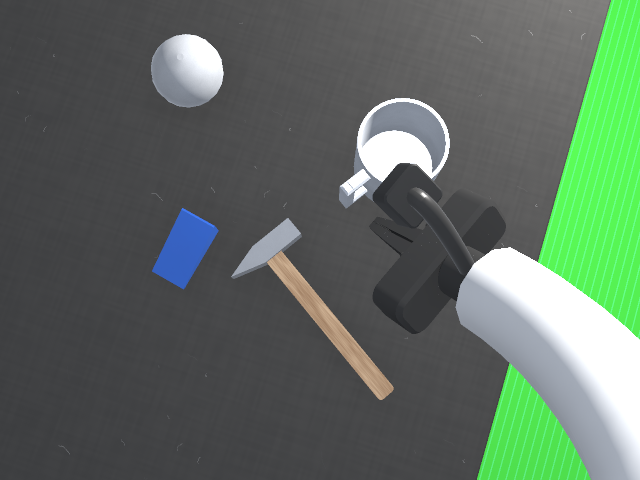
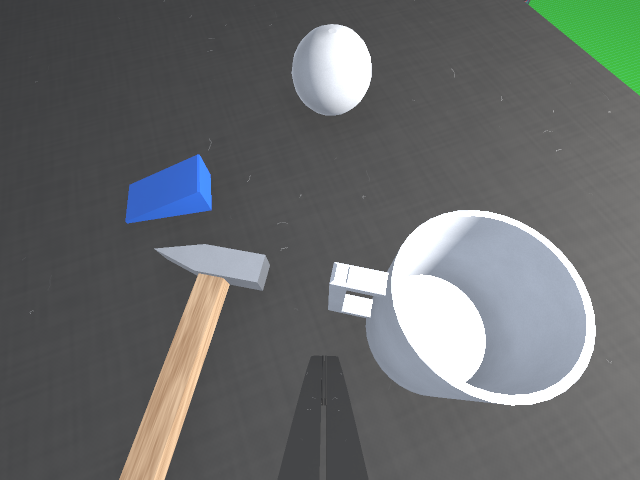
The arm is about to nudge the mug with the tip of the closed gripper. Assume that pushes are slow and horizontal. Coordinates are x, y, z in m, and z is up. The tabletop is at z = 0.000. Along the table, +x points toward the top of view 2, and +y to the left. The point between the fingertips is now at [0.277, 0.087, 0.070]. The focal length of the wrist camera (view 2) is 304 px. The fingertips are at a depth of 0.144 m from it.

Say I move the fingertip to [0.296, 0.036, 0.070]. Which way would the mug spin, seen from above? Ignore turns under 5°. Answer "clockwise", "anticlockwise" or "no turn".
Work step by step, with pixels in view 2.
The push goes from [324, 358] to [426, 317].
In view 2, it goes mostly right.
The center of mass is at [435, 316]. Projected to the push's height, it's at [456, 303].
The push's line passes through the center of mass.
Pushing right, through the center of mass, slides it with almost no turn.
Answer: no turn

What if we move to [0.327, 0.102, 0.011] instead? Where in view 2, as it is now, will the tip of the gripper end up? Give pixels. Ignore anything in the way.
[303, 292]

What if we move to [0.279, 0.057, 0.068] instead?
[387, 354]
